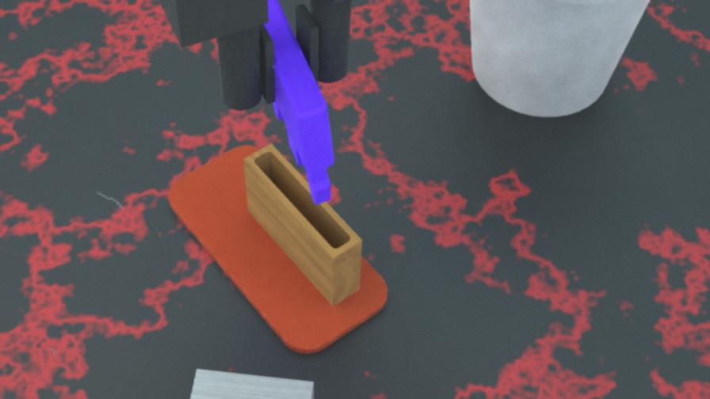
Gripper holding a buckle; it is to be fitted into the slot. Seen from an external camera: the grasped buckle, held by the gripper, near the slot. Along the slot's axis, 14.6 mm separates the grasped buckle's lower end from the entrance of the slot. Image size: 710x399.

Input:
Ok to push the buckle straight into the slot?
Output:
No. Tilt the buckle's rear end 5° to the right and 4° away from the viewer, pivoting on its leading end. Turn it 17° anticlockwise, as seen from its rear end. Shift the buckle 1 mm to the left and 4 mm toward the viewer. Then guide it straight in.
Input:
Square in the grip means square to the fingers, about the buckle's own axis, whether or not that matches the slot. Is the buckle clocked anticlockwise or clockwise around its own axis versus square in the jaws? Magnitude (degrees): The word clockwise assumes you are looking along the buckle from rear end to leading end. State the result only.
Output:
3° clockwise
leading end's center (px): (302, 153)
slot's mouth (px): (301, 198)
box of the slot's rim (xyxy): [252, 150, 352, 250]
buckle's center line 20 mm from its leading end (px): (294, 109)
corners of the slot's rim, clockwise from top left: (252, 160), (269, 150), (352, 239), (334, 250)
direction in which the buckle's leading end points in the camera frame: [0.06, 0.53, 0.85]
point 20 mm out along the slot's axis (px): (300, 153)
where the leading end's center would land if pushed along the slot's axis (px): (303, 186)
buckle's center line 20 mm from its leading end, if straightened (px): (301, 104)
